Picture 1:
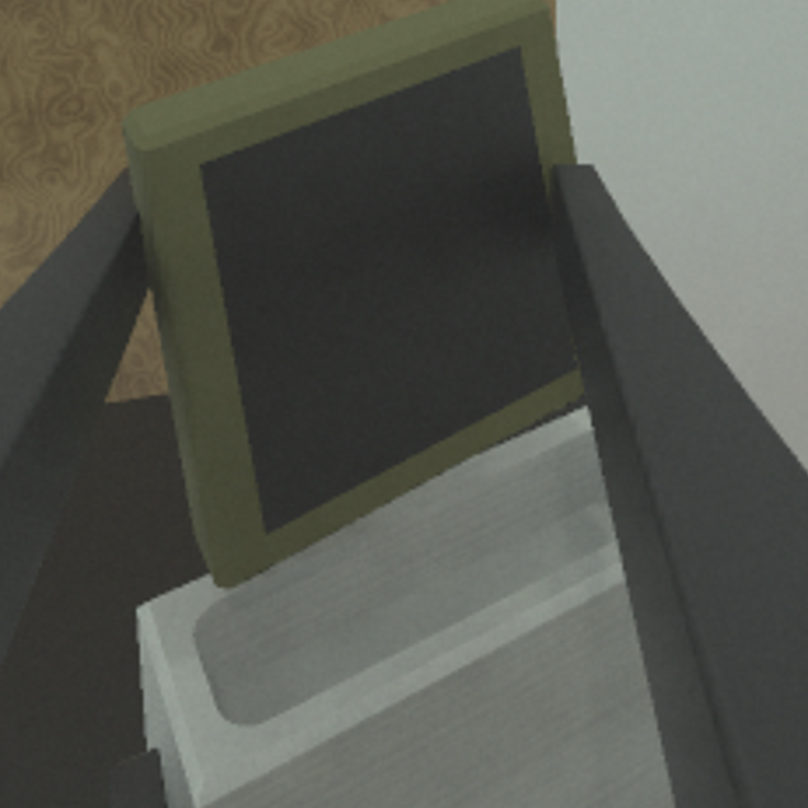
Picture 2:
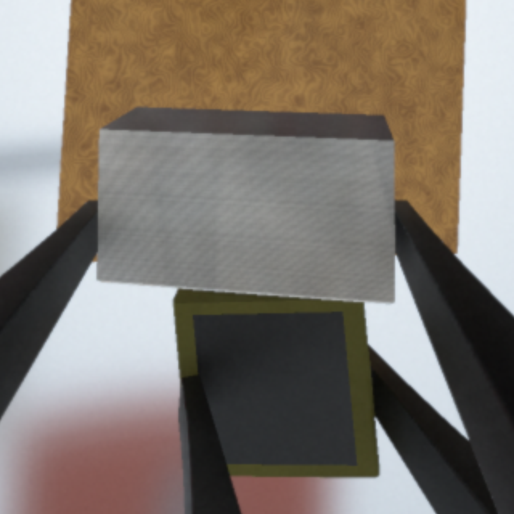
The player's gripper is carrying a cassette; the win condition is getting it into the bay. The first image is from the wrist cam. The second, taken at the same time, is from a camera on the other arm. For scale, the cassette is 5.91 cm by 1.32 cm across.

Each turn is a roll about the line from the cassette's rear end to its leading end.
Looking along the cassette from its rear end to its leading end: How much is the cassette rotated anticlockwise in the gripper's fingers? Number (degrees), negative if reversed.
26

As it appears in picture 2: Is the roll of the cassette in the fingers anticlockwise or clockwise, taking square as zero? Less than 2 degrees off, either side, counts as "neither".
Clockwise
